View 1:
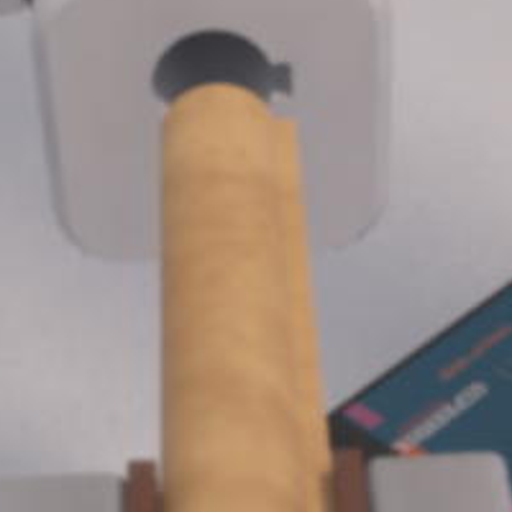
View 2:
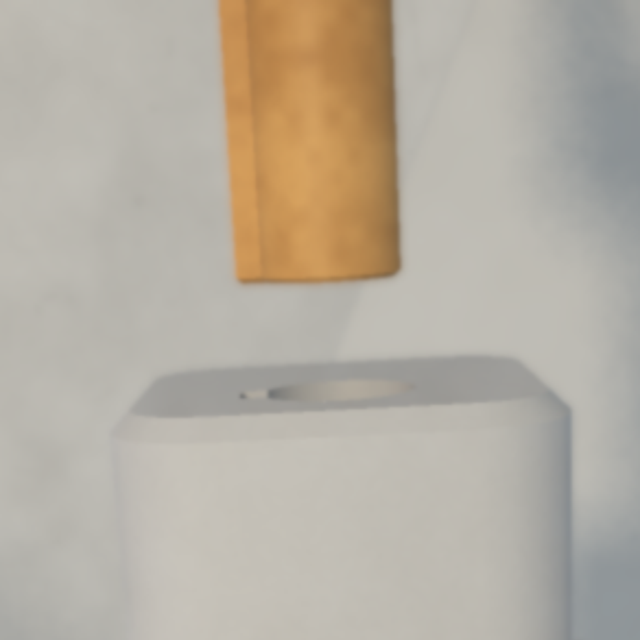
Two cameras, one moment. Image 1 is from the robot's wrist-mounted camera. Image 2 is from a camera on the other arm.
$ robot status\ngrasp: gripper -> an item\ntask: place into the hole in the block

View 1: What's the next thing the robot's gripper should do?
It's lined up and straight, so slide it straight in.
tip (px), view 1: (217, 132)
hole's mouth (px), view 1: (213, 84)
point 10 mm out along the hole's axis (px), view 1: (215, 142)
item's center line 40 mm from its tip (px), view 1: (230, 421)
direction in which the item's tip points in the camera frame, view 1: [-0.02, -0.68, 0.74]
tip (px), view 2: (330, 279)
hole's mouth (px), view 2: (339, 390)
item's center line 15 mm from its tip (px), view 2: (320, 66)
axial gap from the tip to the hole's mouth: 8.3 mm
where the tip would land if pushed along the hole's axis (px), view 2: (335, 390)
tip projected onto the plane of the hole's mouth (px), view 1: (215, 85)
